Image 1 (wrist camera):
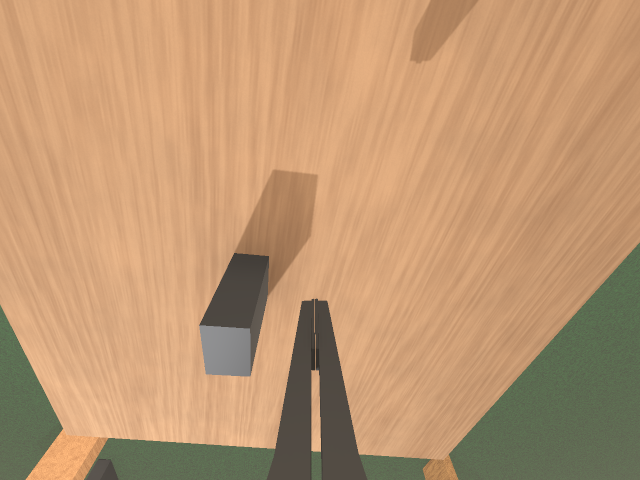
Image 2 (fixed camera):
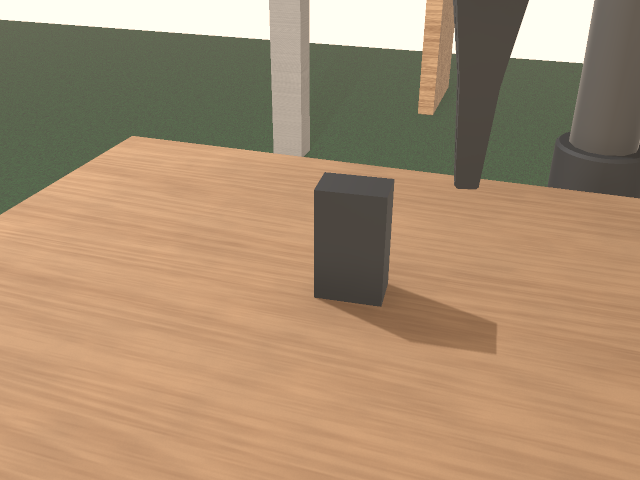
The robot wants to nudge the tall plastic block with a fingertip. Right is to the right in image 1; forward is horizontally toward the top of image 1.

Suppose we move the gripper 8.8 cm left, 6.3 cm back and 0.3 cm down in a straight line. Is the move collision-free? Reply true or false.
true
